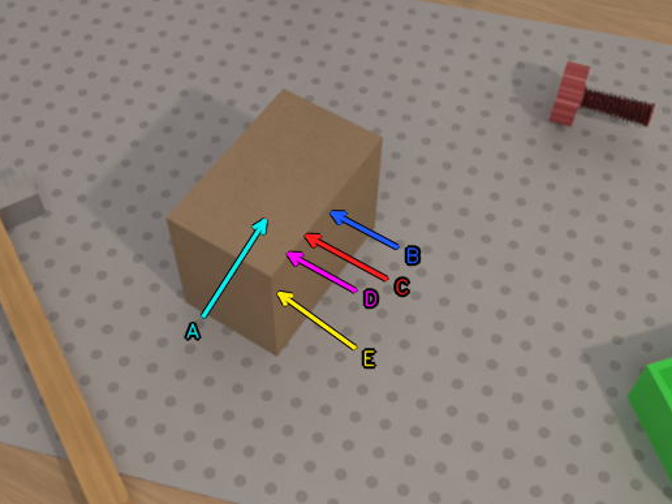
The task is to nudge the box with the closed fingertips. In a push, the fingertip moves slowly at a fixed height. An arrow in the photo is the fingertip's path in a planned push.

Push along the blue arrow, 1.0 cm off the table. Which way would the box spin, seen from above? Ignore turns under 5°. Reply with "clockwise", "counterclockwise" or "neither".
counterclockwise
